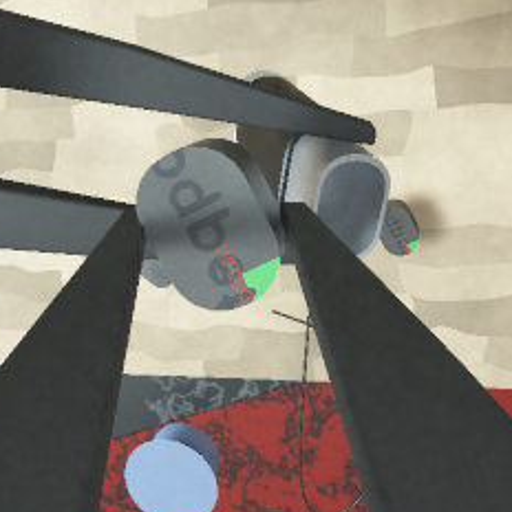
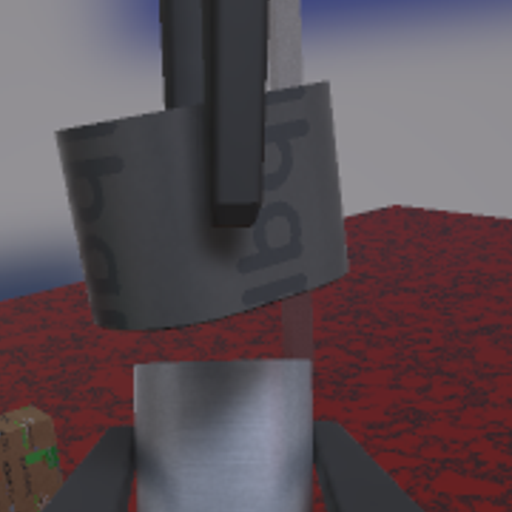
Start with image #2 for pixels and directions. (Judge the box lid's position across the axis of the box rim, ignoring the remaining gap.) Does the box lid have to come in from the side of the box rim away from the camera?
No

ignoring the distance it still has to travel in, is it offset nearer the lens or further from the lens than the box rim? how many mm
nearer the lens, 30 mm

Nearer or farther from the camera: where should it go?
farther

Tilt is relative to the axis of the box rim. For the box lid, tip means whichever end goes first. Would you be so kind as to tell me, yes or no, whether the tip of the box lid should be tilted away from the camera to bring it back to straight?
No

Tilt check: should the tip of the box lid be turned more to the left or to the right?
left
